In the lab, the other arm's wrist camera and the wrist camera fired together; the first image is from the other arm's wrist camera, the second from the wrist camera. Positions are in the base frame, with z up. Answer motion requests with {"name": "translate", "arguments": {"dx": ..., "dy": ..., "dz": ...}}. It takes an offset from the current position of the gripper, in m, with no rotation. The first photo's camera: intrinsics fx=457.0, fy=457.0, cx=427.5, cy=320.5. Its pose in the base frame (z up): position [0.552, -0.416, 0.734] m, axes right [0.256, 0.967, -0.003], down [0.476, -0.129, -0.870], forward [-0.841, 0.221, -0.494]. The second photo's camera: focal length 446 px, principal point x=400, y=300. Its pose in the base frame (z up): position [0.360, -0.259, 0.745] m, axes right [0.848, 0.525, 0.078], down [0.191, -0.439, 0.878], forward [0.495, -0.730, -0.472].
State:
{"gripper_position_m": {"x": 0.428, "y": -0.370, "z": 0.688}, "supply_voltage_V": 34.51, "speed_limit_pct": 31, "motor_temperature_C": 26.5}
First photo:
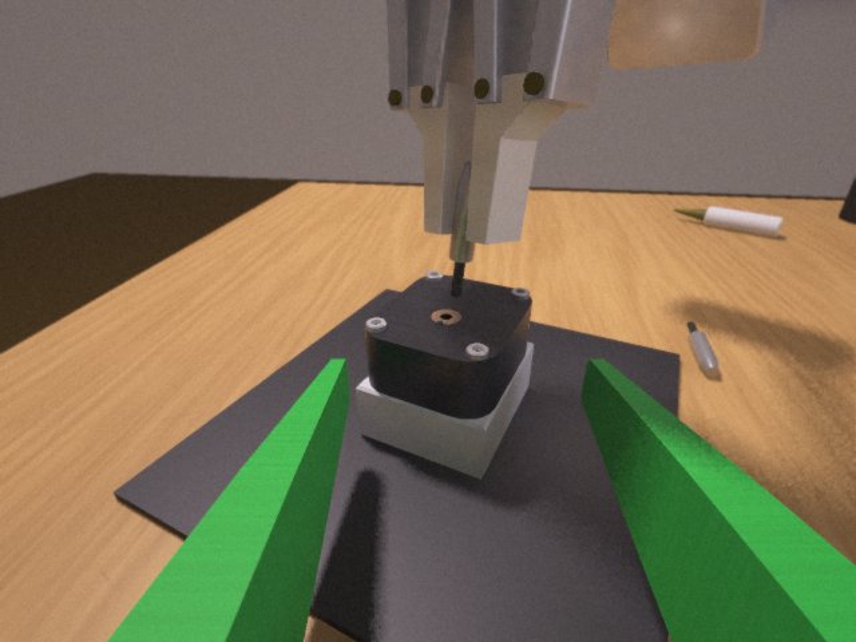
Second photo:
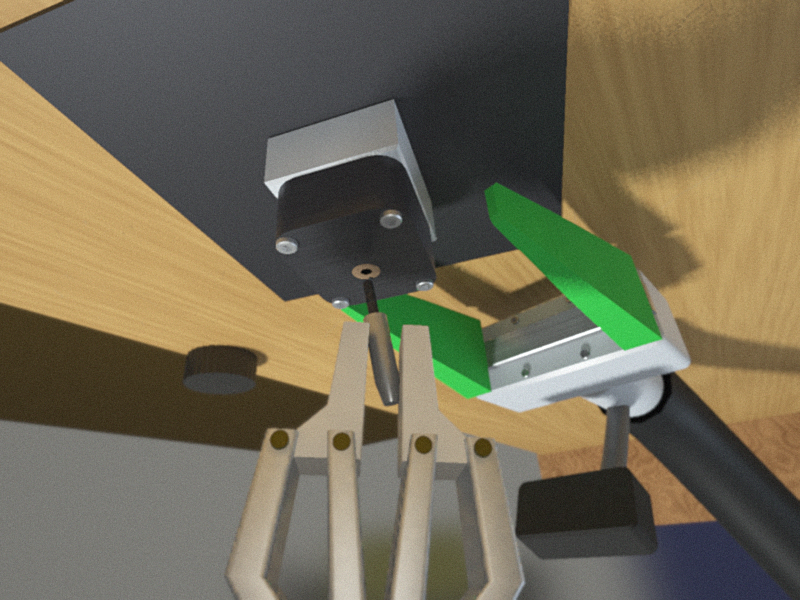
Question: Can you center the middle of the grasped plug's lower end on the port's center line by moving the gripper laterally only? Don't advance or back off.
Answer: {"name": "translate", "arguments": {"dx": 0.002, "dy": -0.004, "dz": 0.000}}
